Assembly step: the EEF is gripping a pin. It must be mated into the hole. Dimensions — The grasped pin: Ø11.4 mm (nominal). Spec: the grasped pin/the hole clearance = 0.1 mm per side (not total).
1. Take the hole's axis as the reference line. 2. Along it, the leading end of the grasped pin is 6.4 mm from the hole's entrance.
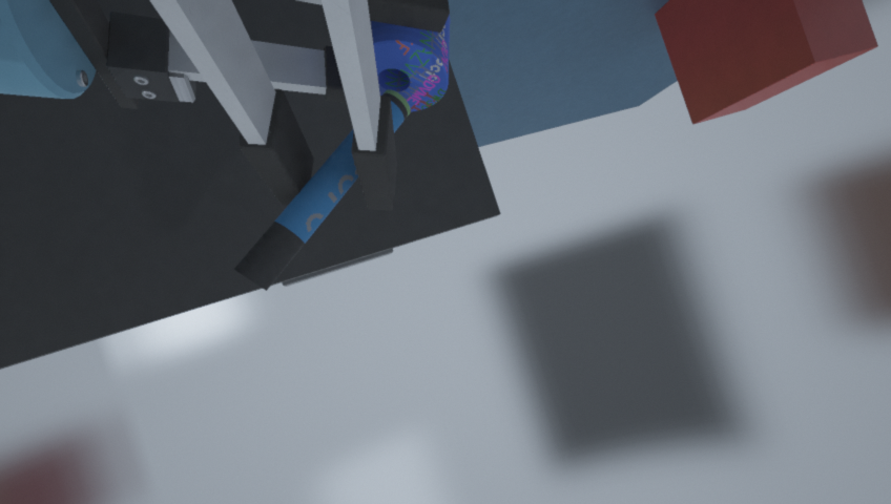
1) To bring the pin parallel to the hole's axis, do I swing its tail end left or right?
right

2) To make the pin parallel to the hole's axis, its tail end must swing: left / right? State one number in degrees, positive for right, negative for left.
30

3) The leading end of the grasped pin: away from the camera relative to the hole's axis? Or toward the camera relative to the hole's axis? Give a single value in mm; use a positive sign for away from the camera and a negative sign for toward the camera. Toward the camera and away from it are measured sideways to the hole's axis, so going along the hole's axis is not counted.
3.6

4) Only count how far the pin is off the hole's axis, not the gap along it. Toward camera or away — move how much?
3.6 mm toward the camera.
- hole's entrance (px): (393, 80)
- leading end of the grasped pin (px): (397, 102)
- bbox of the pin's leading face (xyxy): [384, 89, 410, 115]
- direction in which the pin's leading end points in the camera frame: [0.53, -0.79, 0.30]
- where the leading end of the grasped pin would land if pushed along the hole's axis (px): (398, 88)
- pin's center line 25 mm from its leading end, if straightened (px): (392, 162)
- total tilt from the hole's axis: 31°
